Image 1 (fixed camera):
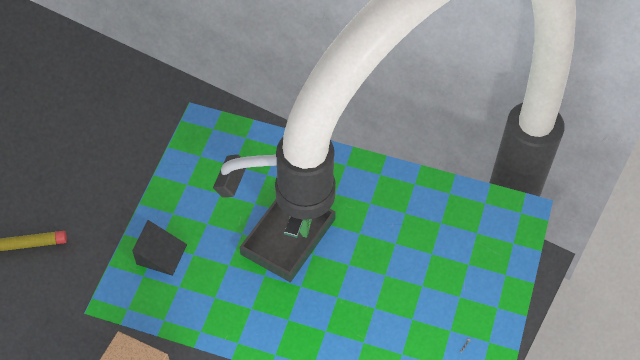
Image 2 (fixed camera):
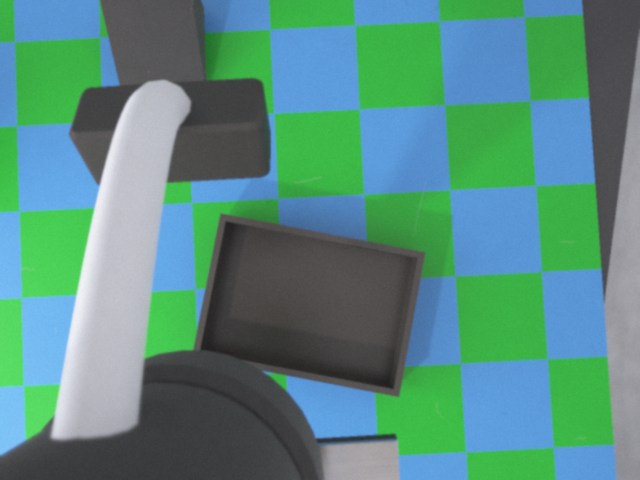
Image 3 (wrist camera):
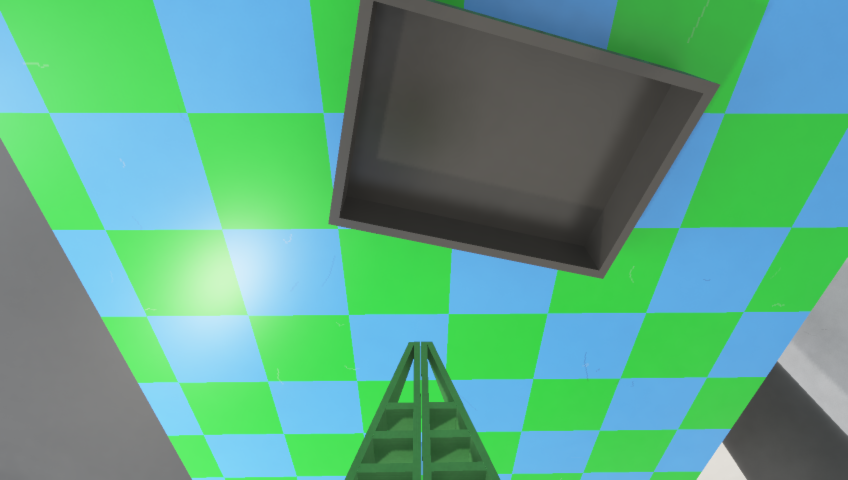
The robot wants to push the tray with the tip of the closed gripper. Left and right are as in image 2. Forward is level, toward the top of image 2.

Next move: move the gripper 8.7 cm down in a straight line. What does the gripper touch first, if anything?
The tray
